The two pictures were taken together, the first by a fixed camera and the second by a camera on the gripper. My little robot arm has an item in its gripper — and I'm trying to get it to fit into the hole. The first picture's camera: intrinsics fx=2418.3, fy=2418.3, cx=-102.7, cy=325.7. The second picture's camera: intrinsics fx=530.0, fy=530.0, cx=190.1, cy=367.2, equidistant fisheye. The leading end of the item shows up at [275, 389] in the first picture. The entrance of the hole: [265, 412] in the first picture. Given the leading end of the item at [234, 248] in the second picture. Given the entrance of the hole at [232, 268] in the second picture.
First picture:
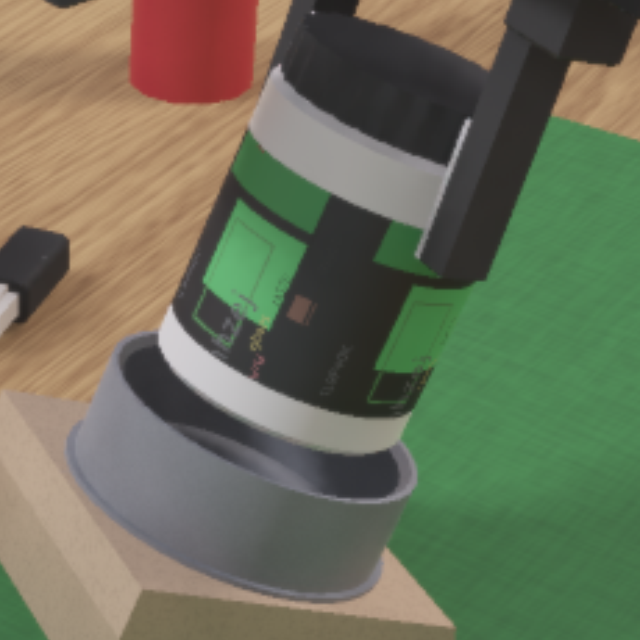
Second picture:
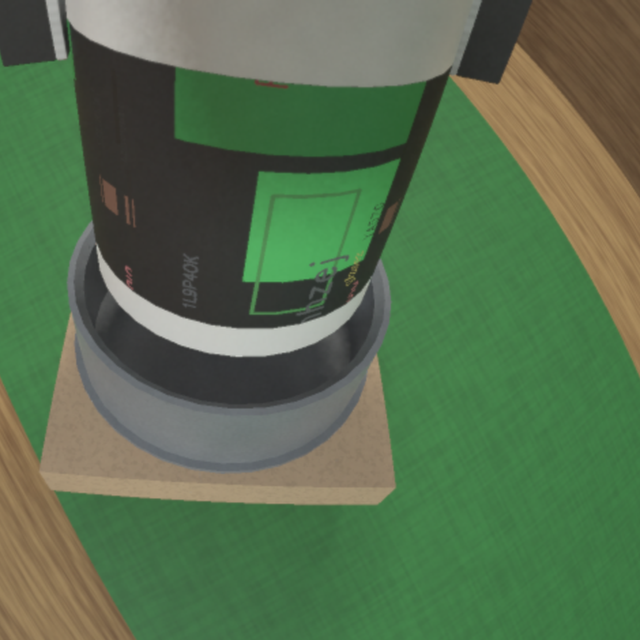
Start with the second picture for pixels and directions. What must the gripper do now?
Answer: It's lined up and straight, so guide it straight in.
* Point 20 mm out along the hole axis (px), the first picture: [298, 339]
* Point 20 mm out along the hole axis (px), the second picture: [240, 202]
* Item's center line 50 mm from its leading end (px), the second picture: [260, 37]
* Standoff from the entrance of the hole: 6.4 mm
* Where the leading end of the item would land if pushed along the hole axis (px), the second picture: [232, 268]
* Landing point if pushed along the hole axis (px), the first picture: [265, 412]
